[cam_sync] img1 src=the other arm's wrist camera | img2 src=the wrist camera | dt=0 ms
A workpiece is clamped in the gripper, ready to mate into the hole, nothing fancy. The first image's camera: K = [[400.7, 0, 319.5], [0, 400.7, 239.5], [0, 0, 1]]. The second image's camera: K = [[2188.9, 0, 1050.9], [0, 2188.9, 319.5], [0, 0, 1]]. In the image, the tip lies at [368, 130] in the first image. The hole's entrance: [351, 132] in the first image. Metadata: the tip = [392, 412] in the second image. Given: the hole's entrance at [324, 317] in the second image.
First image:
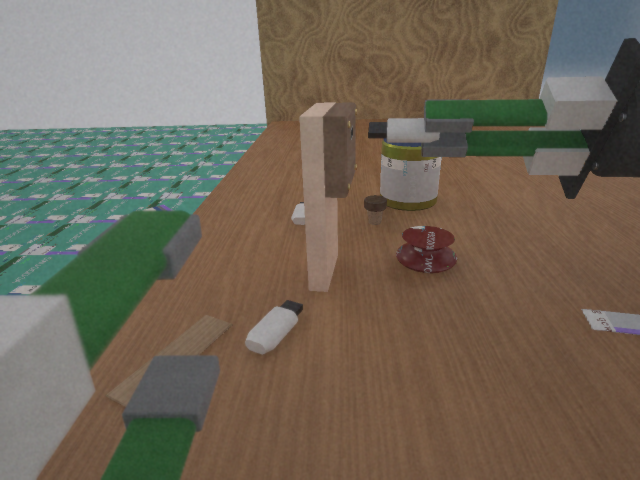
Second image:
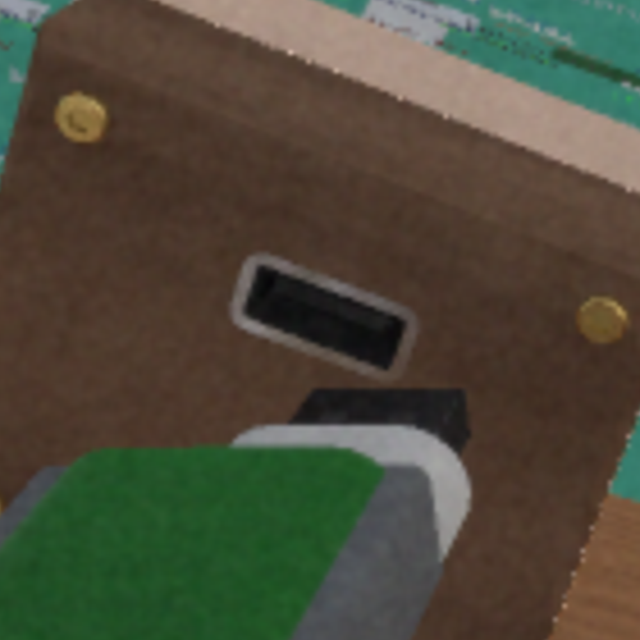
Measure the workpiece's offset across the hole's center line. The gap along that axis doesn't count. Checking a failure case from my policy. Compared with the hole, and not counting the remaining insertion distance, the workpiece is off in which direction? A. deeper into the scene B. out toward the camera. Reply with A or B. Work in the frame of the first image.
A
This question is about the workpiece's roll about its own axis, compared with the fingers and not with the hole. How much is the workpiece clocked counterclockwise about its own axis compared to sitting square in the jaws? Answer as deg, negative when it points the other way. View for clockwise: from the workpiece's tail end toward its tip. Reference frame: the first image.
0
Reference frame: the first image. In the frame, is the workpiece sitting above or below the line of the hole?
Above
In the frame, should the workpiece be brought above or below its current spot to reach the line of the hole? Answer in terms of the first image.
Below
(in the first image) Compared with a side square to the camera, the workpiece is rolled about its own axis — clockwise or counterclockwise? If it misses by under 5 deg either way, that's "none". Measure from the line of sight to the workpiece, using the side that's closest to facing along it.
Counterclockwise
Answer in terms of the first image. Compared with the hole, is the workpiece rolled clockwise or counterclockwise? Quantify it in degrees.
24 deg counterclockwise
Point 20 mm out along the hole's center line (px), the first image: [383, 132]
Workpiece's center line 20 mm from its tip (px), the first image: [399, 130]
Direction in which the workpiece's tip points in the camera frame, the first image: [-0.98, -0.05, 0.17]
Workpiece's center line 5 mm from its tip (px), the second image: [374, 440]
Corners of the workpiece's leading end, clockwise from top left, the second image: [312, 386], [465, 386], [471, 437], [320, 437]
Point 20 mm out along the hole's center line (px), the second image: [240, 426]
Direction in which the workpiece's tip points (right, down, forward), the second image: [0.01, -0.40, 0.92]
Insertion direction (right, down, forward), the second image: [0.01, -0.40, 0.92]
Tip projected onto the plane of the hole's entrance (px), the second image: [427, 357]
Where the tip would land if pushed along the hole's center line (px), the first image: [353, 130]
